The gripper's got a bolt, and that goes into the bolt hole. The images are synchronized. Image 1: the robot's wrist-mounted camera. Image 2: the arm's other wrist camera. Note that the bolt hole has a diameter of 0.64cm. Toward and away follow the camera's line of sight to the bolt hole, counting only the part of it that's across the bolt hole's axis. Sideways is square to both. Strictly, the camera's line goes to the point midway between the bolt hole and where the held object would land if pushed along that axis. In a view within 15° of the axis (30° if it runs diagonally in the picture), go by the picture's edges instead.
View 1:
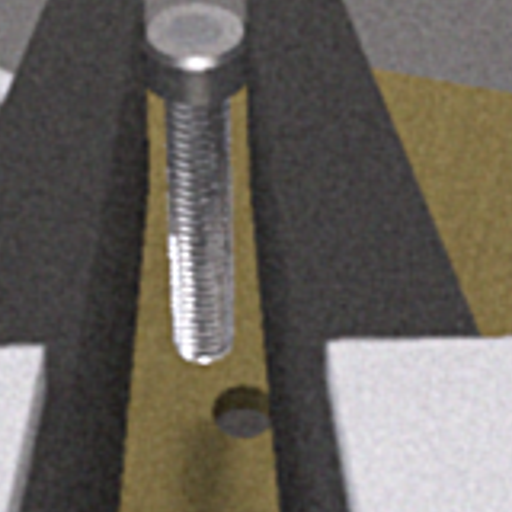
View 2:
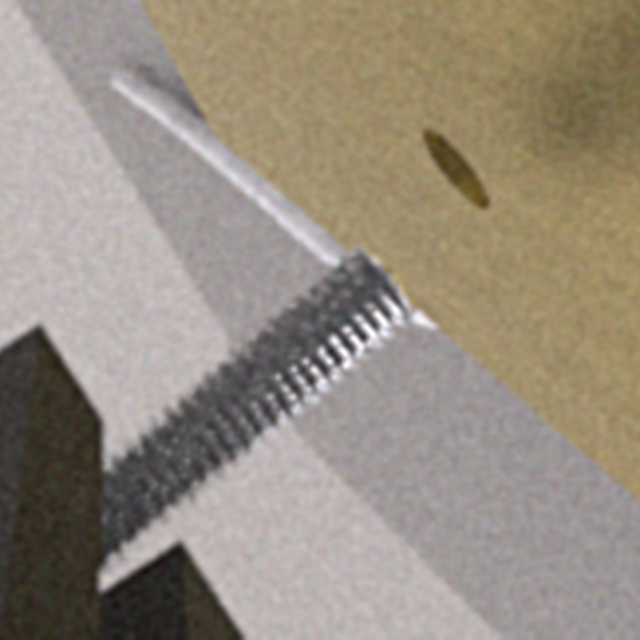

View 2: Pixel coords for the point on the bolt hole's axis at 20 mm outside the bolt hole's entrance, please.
(218, 363)

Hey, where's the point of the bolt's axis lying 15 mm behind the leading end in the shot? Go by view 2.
(209, 428)

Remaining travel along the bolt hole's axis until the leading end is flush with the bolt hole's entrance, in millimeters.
7.4 mm

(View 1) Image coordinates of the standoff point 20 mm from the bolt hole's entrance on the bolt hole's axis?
(242, 262)

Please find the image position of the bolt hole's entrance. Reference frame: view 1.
(243, 411)

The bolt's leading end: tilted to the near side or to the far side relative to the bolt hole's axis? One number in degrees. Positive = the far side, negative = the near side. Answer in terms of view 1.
0

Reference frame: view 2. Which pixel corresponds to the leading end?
(387, 279)

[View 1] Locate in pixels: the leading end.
(204, 340)

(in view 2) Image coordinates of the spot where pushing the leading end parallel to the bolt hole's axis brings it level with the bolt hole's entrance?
(469, 209)

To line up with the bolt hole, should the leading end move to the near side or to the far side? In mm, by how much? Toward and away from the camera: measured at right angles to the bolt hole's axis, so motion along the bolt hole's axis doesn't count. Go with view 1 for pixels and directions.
Near side, 2.3 mm

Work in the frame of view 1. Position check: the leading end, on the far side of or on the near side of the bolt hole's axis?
Far side

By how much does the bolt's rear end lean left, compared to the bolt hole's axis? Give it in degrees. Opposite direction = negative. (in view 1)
0

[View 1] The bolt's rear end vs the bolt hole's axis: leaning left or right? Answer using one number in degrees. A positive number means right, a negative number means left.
0

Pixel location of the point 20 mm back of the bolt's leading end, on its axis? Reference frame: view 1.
(199, 183)

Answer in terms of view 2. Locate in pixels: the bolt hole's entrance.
(455, 168)

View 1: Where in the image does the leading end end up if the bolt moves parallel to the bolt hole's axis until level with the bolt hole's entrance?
(205, 392)

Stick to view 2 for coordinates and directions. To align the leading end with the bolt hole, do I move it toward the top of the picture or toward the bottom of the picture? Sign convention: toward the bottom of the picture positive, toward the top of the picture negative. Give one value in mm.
-2.6

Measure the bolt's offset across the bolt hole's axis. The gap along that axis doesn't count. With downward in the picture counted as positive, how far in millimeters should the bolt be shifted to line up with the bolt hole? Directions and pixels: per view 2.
-2.6 mm
